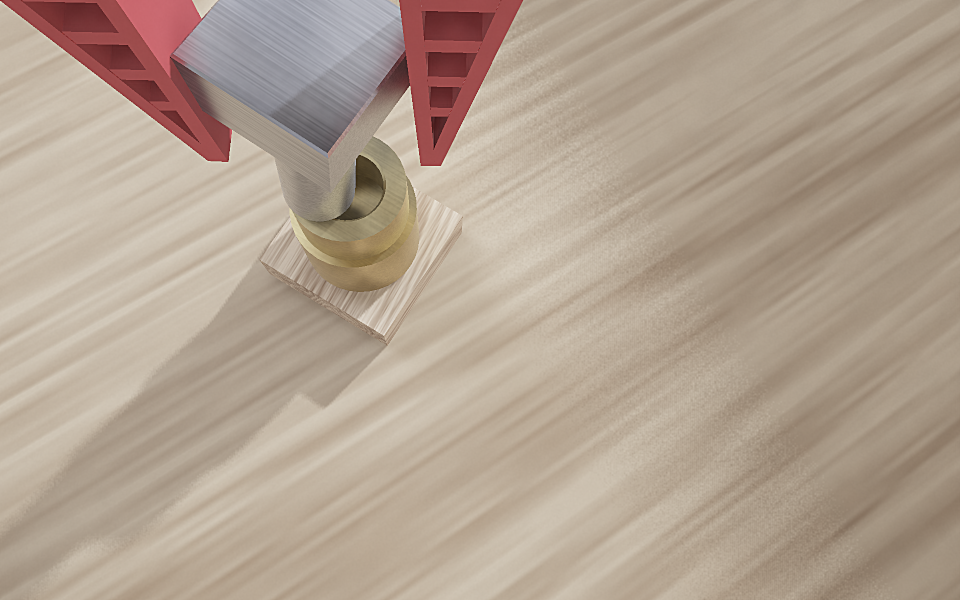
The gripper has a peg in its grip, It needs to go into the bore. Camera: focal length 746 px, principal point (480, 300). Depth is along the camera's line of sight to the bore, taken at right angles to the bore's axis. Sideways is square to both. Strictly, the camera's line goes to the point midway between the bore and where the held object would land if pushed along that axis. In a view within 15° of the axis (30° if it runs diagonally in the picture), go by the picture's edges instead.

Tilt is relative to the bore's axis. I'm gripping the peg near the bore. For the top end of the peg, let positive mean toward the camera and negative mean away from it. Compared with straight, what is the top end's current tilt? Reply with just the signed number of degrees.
4.6
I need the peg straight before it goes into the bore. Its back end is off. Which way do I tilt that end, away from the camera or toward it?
Away from the camera.
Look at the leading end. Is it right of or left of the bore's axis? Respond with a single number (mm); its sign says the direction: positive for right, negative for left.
-7
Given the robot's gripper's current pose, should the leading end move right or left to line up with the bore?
right
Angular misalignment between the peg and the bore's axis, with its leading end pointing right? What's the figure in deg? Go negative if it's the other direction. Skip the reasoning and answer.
-5.7
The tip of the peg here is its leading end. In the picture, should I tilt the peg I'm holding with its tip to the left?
No
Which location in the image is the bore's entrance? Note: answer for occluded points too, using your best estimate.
(346, 185)
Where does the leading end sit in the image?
(318, 187)
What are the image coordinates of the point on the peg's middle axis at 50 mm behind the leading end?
(308, 85)
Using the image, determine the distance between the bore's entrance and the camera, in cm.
18.9 cm
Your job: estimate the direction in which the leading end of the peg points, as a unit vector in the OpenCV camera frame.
[-0.17, 0.22, 0.96]
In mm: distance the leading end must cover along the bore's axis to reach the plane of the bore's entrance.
1 mm
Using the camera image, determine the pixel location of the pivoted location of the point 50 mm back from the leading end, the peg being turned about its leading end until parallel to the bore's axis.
(274, 73)
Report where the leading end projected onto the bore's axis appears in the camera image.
(346, 183)
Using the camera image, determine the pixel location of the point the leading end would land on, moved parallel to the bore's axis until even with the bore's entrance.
(319, 189)
